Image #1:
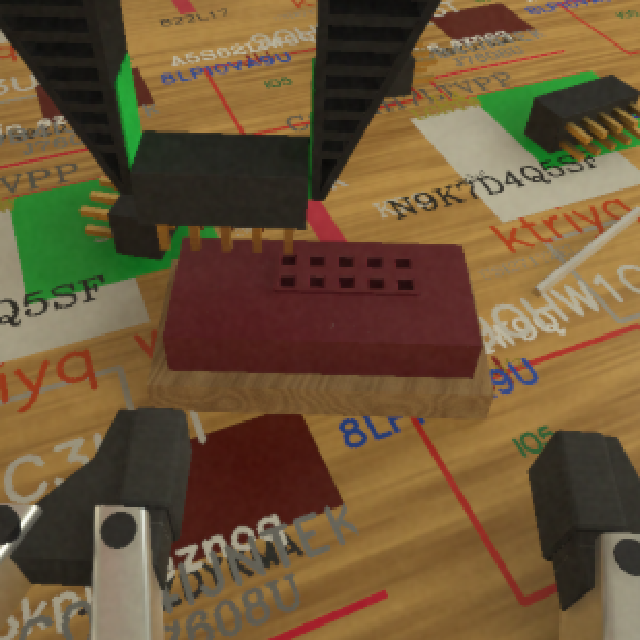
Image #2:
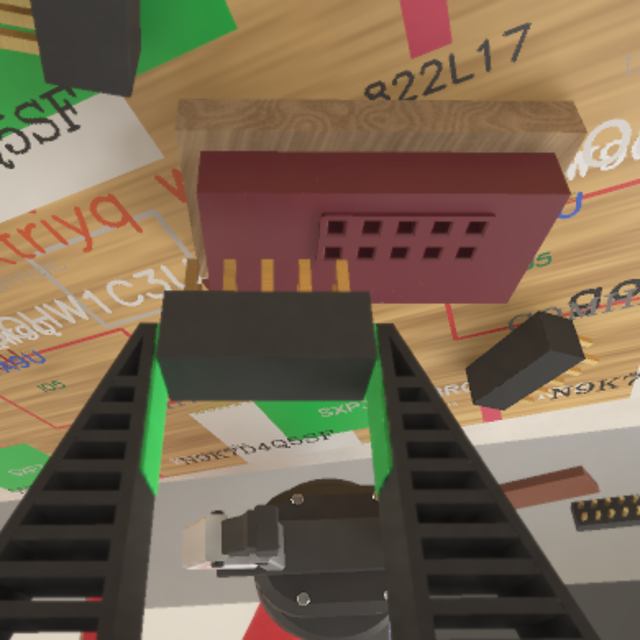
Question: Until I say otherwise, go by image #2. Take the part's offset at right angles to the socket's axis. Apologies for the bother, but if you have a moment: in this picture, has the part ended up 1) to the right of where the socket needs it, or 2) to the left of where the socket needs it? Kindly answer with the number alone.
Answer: 2

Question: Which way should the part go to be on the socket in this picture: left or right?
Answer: right

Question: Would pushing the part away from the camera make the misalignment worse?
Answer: No
